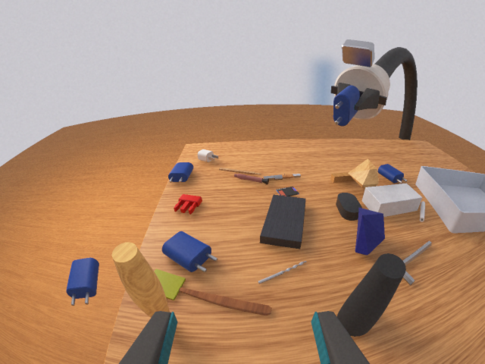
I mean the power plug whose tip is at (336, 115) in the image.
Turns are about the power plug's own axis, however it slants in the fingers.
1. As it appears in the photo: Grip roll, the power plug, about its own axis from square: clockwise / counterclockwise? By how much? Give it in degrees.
Counterclockwise, 2°
